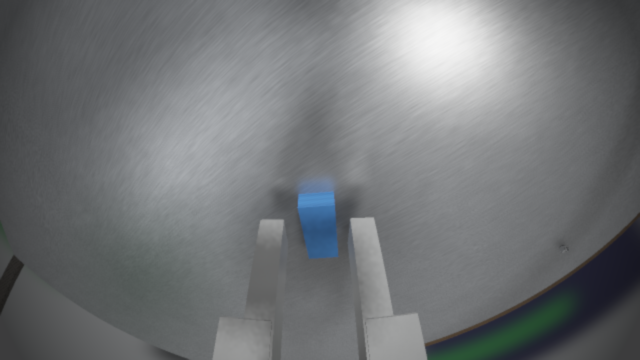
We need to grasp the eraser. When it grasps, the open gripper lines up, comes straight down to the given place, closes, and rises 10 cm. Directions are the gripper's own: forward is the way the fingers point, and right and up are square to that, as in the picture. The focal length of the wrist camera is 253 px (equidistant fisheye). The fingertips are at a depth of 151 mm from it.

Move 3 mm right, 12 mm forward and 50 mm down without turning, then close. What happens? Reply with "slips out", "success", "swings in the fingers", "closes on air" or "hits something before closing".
closes on air

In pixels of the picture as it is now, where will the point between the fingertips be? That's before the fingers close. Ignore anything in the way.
(322, 259)

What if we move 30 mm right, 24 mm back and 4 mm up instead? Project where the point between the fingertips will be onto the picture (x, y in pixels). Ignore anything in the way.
(372, 259)
